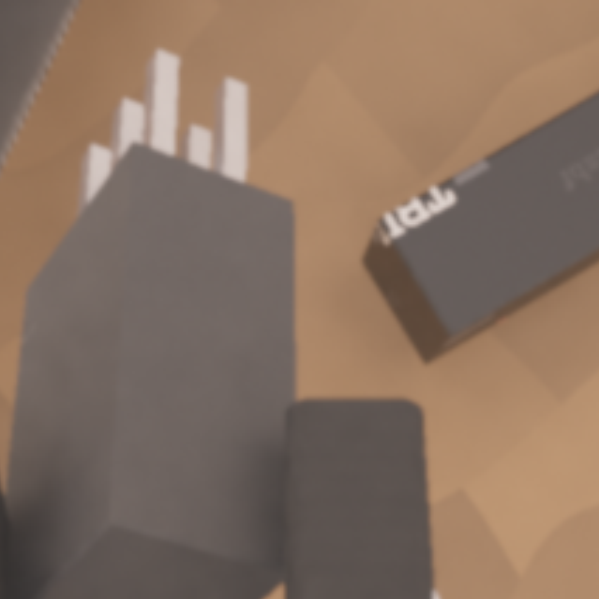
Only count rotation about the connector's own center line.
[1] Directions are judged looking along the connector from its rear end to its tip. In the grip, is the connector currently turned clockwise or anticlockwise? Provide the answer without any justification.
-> Clockwise
